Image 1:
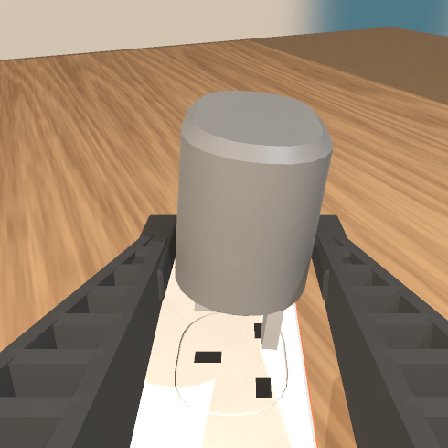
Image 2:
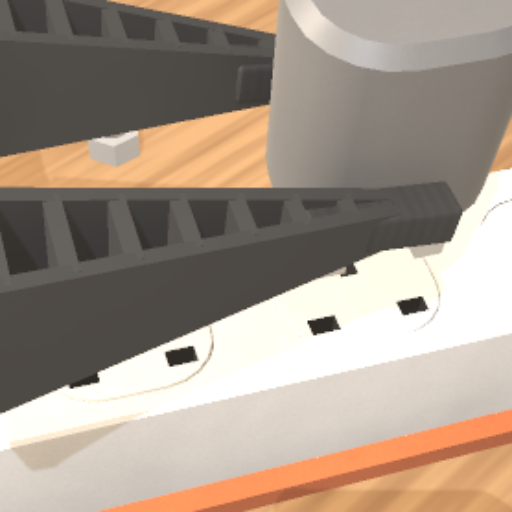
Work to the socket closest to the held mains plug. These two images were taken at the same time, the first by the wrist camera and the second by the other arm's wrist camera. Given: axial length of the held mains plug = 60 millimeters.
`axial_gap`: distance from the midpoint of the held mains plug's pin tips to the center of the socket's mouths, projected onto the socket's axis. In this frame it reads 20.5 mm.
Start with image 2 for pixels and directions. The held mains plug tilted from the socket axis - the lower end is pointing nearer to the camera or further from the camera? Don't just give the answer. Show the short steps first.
Lower end at (361, 225)
50 mm back along its center line: (408, 28)
If it were straight, that would be at (397, 9)
The difference has a component of 15.8 px nearer to the camera
At about 3.53 px/mm, that's 15.8 / 3.53 = 4.5 mm
Its upper end leans asin(4.5 / 50) = 5° that way, so its lower end points further from the camera
Answer: further

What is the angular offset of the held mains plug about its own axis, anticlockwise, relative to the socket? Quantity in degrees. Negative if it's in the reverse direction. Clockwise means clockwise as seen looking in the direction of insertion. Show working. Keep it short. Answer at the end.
Across its lower end, its midline runs from (299, 238) to (421, 213)
Matched to the socket, that would run from (299, 237) to (421, 213)
So it's rolled about 0°
Answer: 0

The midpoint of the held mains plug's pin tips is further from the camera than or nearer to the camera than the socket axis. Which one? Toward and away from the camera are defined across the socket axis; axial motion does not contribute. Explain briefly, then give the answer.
Image 2: lower end at (361, 225), socket at (354, 285)
Image 1: lower end at (234, 309), socket at (231, 357)
Let g be the gap along the axis, d the offset away from image 2's camera, and s the offset to the right in image 2
s ≈ -0.8 mm
In image 2 it looks 12.8 mm out along the axis: 0.68 g + 0.74 d = 12.8
In image 1 it looks 0.9 mm across the axis (right is positive): -0.87 d + 0.49 s = 0.9
Solving: g = 20.4 mm, d = -1.5 mm
Answer: nearer

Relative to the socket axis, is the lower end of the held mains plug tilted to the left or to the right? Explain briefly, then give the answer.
Lower end at (361, 225)
50 mm back along its center line: (408, 28)
If it were straight, that would be at (397, 9)
The difference has a component of 13.7 px to the right
At about 5.95 px/mm, that's 13.7 / 5.95 = 2.3 mm
Its upper end leans asin(2.3 / 50) = 3° that way, so its lower end points to the left
Answer: left
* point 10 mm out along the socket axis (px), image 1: (231, 333)
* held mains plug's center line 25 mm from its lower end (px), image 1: (242, 238)
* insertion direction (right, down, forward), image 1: [0.00, 0.90, 0.43]
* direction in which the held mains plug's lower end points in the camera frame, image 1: [-0.10, 0.90, 0.43]
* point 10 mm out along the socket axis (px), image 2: (359, 255)
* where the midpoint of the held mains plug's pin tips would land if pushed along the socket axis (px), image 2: (350, 289)
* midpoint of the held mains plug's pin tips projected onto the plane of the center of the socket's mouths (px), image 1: (234, 360)
